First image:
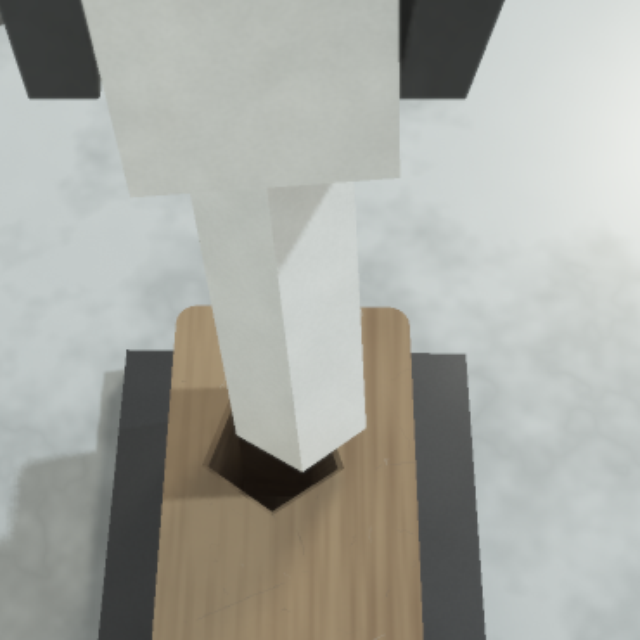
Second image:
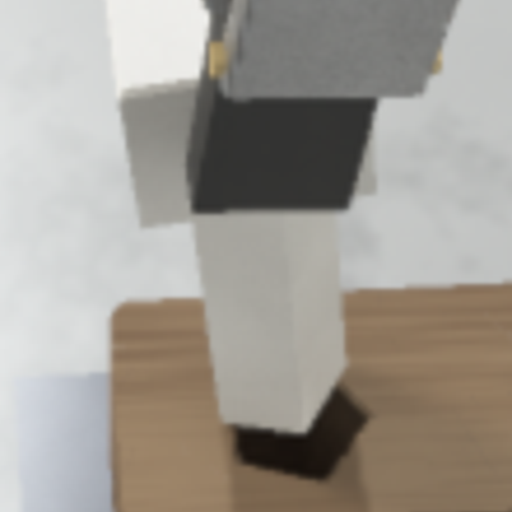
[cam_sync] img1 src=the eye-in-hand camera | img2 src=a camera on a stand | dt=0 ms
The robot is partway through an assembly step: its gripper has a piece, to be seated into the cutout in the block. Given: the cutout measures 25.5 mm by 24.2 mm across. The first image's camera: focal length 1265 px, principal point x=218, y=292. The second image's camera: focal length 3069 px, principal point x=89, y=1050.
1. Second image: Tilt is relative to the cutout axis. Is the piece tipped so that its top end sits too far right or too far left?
left

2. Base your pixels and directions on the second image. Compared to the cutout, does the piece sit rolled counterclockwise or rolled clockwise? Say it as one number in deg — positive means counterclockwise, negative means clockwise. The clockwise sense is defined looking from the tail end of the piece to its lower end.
2

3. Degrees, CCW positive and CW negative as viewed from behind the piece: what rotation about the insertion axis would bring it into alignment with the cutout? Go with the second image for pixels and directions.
-2°

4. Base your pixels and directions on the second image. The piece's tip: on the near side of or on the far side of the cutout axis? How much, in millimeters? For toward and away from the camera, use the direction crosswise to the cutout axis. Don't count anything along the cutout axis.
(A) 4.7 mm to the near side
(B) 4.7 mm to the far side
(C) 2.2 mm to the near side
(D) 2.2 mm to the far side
B

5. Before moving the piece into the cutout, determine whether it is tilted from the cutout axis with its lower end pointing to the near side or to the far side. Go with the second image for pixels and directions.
far side
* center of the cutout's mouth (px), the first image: x=273, y=446
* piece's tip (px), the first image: x=300, y=415
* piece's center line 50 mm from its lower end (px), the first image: x=280, y=245
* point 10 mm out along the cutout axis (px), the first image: x=272, y=423
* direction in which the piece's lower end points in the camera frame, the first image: [0.12, 0.63, 0.77]
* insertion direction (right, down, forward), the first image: [0.06, 0.54, 0.84]
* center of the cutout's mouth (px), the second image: x=295, y=420
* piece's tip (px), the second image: x=274, y=377
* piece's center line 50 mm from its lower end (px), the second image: x=257, y=225
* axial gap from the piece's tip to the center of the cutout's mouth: 6.0 mm
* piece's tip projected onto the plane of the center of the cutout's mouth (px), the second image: x=272, y=396
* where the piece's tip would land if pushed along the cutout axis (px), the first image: x=300, y=429
